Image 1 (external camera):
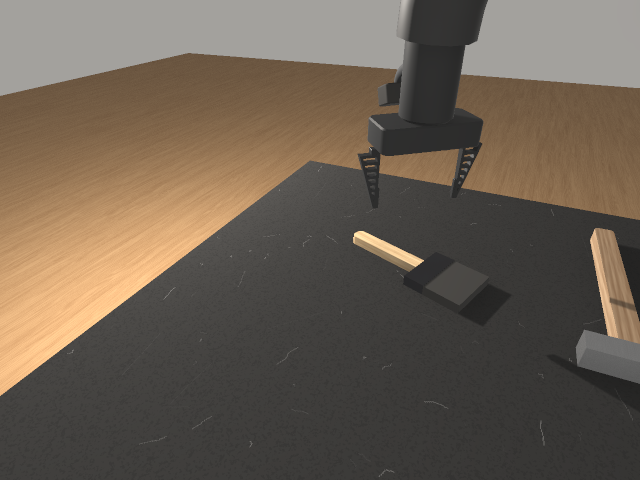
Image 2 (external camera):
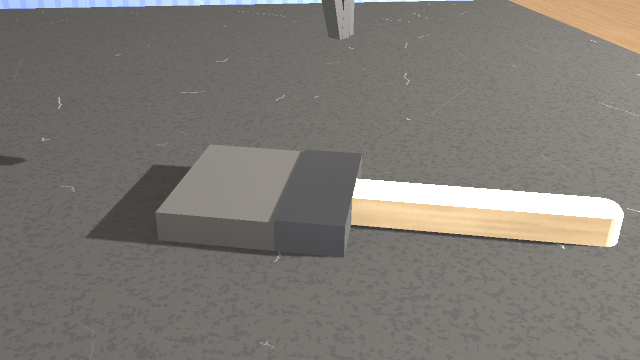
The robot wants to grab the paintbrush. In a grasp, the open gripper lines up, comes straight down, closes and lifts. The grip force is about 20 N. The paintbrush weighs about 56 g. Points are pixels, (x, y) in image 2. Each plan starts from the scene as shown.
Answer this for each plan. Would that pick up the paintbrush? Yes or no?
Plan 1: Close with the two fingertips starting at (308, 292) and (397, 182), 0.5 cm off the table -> Yes
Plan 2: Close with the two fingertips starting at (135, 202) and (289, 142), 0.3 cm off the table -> No
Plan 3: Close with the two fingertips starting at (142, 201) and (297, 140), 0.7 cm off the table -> No
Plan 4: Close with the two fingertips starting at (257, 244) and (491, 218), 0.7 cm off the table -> No
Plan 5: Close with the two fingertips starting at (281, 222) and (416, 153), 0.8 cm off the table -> No
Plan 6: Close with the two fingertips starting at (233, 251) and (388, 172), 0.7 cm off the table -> Yes
